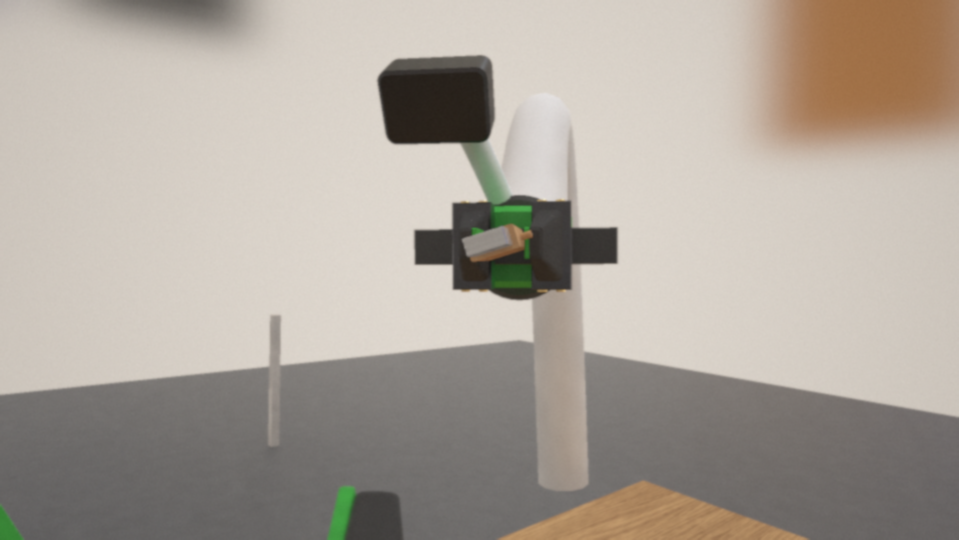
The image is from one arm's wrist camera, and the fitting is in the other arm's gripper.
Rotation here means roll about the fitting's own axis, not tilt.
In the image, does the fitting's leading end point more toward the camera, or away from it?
Toward
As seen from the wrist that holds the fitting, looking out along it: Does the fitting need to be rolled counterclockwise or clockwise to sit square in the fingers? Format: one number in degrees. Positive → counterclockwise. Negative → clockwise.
17
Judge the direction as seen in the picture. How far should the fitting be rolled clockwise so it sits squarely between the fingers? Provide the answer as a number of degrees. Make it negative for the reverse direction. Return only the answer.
17
